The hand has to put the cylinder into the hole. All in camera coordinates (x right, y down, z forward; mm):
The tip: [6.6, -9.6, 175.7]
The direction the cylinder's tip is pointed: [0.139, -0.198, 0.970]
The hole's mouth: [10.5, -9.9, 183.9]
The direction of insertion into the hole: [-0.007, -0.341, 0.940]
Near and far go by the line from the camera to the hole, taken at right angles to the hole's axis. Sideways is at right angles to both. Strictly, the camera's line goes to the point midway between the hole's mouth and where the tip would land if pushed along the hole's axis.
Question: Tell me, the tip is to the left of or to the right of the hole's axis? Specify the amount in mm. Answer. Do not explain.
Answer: 3.5 mm left
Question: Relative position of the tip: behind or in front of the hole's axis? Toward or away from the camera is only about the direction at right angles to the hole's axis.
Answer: In front
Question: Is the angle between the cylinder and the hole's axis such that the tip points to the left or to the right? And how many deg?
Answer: 7° right
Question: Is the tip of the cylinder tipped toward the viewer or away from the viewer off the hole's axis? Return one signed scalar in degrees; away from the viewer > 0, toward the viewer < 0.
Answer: 10
